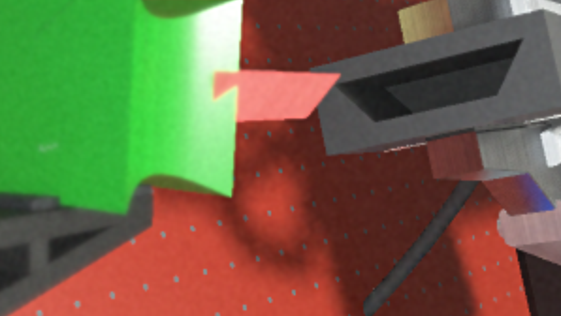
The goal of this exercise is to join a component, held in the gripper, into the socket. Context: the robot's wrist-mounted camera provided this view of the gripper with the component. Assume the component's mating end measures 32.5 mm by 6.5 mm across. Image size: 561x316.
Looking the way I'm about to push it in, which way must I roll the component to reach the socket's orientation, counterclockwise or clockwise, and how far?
Counterclockwise, 16°.

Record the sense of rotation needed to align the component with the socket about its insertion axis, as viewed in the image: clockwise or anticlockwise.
anticlockwise

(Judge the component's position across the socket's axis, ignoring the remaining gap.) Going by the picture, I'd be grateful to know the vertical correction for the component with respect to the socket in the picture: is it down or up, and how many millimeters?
Up, 2.6 mm

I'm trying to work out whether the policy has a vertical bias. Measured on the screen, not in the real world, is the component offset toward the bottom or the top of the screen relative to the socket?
Bottom

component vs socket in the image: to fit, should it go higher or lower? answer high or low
high

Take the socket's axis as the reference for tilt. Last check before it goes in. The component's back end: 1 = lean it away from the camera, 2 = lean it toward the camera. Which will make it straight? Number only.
2

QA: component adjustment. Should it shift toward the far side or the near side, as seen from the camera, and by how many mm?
Near side, 10.6 mm

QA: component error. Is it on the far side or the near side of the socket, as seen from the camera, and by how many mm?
Far side, 10.6 mm

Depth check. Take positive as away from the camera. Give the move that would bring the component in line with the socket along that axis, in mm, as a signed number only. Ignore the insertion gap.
-10.6
